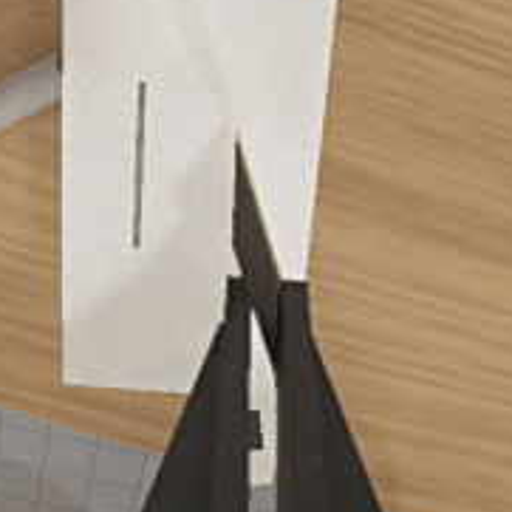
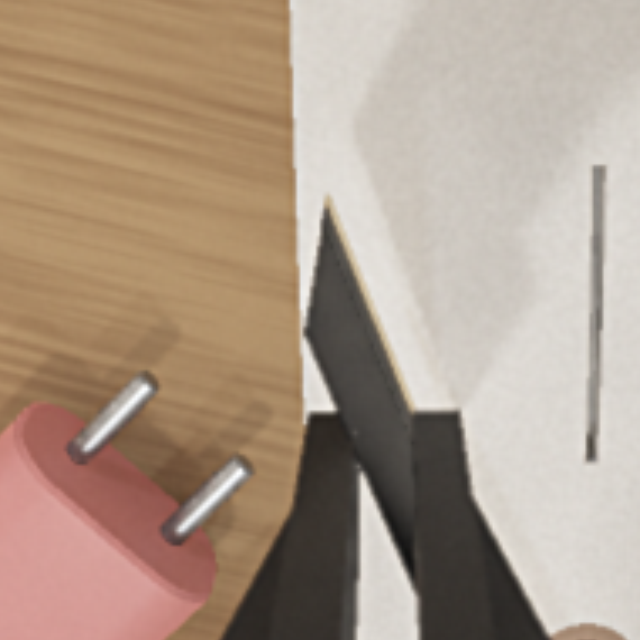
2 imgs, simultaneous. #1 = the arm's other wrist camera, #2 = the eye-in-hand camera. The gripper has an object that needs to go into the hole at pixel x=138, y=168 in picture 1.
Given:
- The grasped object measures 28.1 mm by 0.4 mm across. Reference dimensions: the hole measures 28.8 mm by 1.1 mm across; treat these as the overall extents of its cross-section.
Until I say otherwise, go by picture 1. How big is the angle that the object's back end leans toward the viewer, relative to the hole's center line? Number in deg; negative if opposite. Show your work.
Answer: If it were straight, the object would be seen about 30° from end-on
It's seen about 28° from end-on
Its back end leans 30 - 28 = 2° toward the viewer, so its leading end points away from the viewer
Final answer: 2
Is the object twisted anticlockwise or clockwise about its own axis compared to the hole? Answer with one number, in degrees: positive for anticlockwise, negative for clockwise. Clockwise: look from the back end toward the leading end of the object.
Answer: 20
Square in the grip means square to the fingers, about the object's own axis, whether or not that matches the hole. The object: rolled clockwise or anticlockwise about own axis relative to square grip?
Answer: Anticlockwise
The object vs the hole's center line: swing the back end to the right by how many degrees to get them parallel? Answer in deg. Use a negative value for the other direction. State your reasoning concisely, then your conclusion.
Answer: Leading end at (263, 213)
30 mm back along its center line: (263, 327)
If it were straight, that would be at (263, 334)
The difference has a component of 0.9 px to the left
At about 8.02 px/mm, that's 0.9 / 8.02 = 0.1 mm
Its back end leans asin(0.1 / 30) = 0° that way
Final answer: 0
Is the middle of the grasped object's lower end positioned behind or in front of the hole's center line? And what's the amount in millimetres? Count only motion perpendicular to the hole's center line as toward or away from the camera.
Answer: Behind, 0.6 mm
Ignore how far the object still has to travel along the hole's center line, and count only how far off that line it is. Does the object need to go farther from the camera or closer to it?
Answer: Closer to the camera, by 0.6 mm.
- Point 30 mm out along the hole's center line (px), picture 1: (118, 276)
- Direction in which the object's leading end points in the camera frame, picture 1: [-0.01, -0.41, 0.91]
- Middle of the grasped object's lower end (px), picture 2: (387, 343)
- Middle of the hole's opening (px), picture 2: (596, 320)
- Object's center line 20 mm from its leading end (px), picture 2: (387, 442)
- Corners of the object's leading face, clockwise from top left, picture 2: (328, 202), (333, 201), (443, 474), (438, 475)
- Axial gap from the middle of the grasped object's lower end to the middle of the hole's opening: 9.0 mm
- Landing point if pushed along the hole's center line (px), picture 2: (388, 311)
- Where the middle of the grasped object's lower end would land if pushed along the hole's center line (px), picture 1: (263, 184)
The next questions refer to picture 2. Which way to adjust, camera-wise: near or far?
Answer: Far.
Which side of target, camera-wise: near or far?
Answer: Near.
